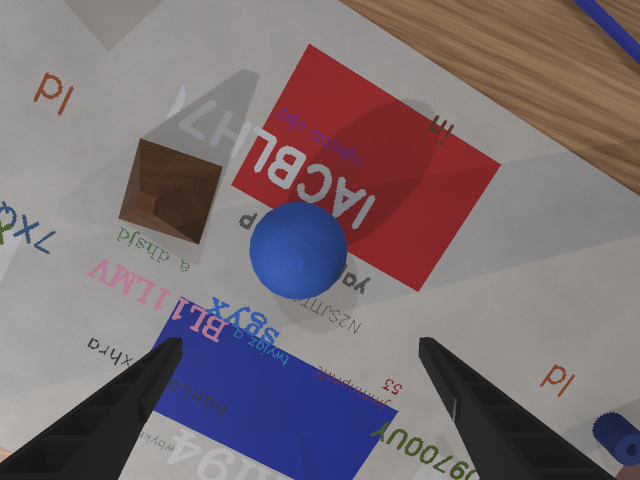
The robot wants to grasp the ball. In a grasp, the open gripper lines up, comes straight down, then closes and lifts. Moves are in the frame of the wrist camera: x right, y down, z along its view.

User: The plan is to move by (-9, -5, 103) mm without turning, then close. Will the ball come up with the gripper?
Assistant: No

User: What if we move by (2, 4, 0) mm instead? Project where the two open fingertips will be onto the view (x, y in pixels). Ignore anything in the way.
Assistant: (190, 359) and (425, 359)

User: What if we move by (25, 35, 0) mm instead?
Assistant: (262, 457) and (497, 455)

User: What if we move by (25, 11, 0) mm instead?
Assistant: (262, 380) and (497, 379)

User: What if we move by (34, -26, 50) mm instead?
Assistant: (298, 258) and (476, 259)

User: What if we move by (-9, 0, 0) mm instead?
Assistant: (154, 346) and (389, 346)

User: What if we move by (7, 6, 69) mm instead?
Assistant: (240, 326) and (403, 326)

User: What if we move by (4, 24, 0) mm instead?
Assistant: (196, 422) and (432, 421)
